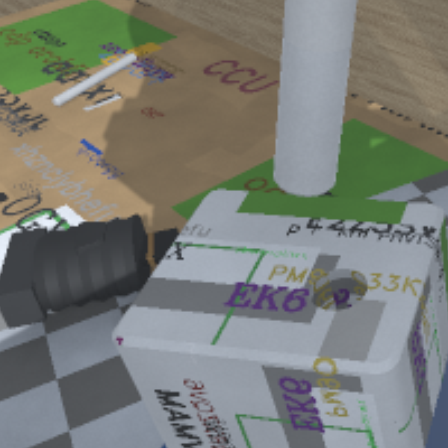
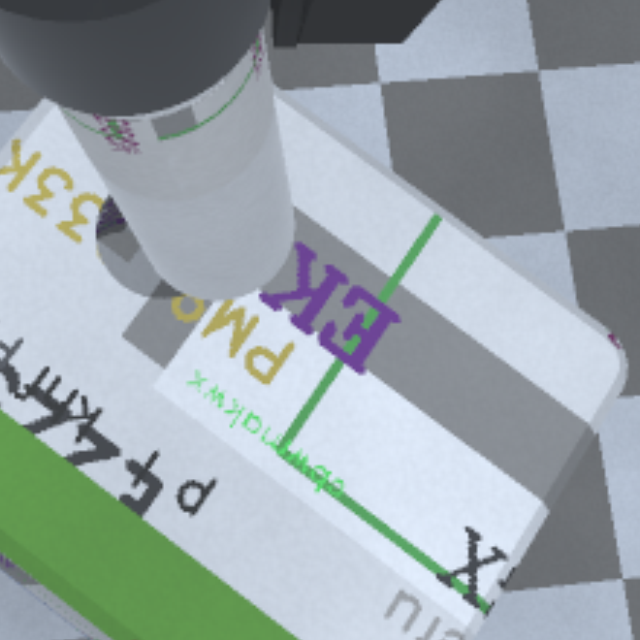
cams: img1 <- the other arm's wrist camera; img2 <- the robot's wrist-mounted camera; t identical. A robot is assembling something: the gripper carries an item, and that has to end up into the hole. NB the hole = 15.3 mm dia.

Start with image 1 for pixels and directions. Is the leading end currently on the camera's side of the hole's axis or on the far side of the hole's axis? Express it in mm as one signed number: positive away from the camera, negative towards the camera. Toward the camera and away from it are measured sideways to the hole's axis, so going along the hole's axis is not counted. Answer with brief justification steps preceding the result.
Image 1: leading end at (304, 181), hole at (338, 289)
Image 2: leading end at (218, 227), hole at (160, 234)
Let g be the gap along the axis, d the offset away from image 1's camera, and s the offset to the right in image 1
s ≈ -2.2 mm
In image 1 it looks 27.2 mm out along the axis: 0.73 g + 0.69 d = 27.2
In image 2 it looks 3.6 mm out along the axis: 0.26 g - 0.89 d - 0.38 s = 3.6
Solving: g = 31.5 mm, d = 6.1 mm
Final answer: 6.1

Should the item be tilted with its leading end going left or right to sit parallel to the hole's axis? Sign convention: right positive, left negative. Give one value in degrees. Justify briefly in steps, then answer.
Leading end at (304, 181)
30 mm back along its center line: (314, 67)
If it were straight, that would be at (278, 71)
The difference has a component of 36.5 px right
At about 4.61 px/mm, that's 36.5 / 4.61 = 7.9 mm
Its rear end leans asin(7.9 / 30) = 15° that way, so its leading end points left
Final answer: 15
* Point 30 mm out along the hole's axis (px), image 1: (318, 199)
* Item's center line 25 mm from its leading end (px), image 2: (190, 151)
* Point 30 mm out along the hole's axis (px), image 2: (203, 168)
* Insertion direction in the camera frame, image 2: [-0.12, 0.31, 0.94]
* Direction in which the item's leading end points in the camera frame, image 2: [0.14, 0.33, 0.93]
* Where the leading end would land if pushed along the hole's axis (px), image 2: (170, 287)
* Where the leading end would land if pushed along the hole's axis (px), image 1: (326, 275)

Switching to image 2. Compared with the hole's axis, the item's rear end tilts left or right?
Left
